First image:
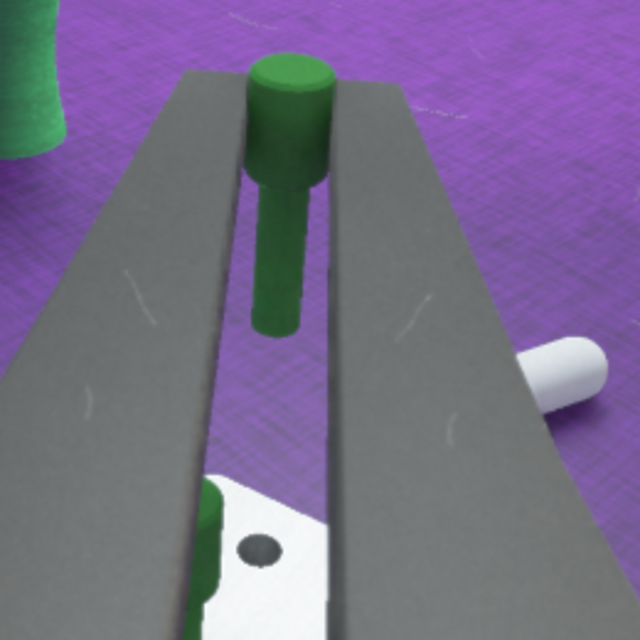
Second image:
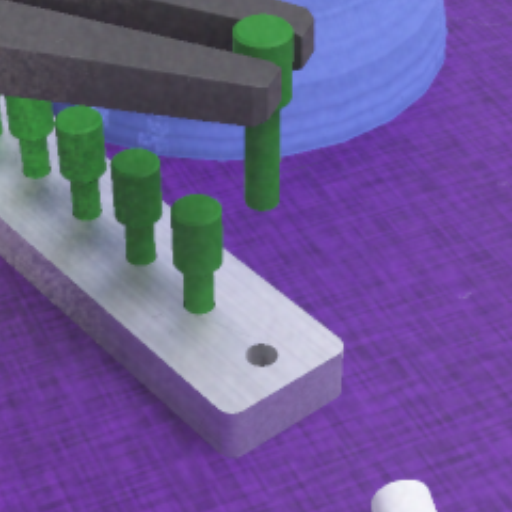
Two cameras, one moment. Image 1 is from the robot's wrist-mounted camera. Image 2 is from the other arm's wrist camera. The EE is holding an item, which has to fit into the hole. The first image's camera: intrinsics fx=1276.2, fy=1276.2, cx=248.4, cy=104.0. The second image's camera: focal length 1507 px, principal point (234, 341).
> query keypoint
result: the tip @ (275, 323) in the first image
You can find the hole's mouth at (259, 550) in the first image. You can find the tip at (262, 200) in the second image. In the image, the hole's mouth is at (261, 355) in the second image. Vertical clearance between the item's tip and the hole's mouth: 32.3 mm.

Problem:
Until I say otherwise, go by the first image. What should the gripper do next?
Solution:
It's lined up and straight, so push it straight in.
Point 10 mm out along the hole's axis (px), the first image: (264, 484)
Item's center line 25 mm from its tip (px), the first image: (289, 112)
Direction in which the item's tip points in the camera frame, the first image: [-0.05, 0.90, 0.43]
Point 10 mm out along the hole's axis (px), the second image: (261, 310)
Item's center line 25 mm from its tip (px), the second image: (262, 58)
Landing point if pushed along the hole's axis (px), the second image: (261, 355)
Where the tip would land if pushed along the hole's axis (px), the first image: (260, 550)
